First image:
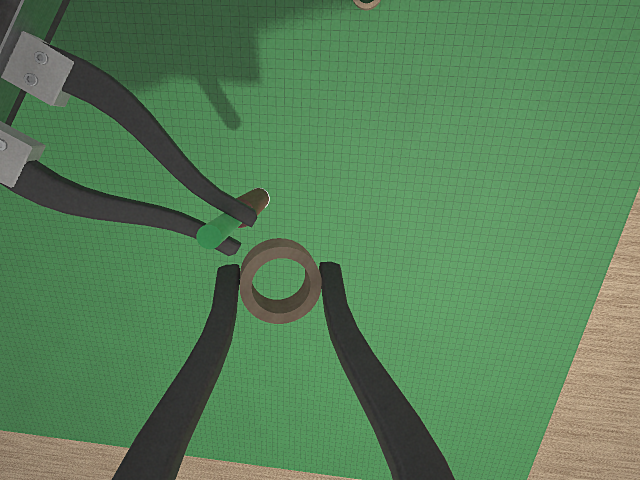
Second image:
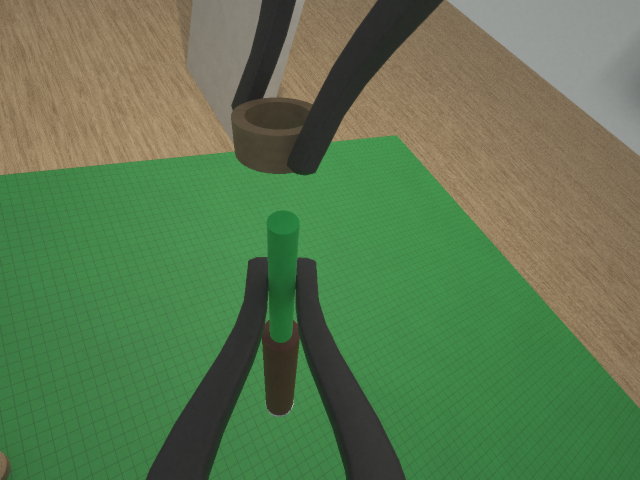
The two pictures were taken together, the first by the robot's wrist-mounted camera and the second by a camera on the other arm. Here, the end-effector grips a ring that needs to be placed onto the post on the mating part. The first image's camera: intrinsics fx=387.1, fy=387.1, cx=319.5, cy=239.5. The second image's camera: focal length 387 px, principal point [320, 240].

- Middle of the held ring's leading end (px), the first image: [278, 274]
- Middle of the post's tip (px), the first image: [209, 237]
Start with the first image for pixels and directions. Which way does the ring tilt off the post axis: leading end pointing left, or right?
Left
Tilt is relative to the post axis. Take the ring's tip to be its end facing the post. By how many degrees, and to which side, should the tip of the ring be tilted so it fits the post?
9° to the right
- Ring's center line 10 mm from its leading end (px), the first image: [281, 284]
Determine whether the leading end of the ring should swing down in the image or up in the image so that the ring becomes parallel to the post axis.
Down
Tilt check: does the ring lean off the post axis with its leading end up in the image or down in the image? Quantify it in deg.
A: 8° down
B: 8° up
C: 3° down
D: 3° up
D
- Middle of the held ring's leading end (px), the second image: [279, 151]
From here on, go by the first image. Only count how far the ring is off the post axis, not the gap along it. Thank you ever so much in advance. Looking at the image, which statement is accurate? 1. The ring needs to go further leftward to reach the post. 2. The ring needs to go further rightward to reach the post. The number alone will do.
1
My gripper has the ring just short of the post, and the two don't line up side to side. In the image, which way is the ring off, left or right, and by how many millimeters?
Right, 23.2 mm
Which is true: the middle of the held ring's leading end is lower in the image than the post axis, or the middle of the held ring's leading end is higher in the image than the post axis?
Lower
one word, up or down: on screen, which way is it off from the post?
down
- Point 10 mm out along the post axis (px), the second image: [283, 193]
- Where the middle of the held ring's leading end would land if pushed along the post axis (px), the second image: [279, 157]
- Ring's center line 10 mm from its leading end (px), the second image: [278, 119]
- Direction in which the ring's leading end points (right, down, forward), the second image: [-0.05, 0.76, 0.65]
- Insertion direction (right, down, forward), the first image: [-0.04, -0.20, 0.98]
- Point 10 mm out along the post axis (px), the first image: [201, 243]
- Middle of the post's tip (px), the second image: [283, 222]
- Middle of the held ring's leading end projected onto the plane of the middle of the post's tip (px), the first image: [278, 272]
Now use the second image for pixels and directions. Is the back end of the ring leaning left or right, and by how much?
Left, 2°
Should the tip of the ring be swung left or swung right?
It should be swung left.
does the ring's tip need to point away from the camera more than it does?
yes
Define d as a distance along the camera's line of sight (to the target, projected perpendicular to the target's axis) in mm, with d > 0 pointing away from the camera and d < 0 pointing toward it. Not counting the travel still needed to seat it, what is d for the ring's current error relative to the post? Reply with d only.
26.4
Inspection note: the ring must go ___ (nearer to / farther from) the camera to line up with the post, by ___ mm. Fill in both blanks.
Nearer to, 26.4 mm
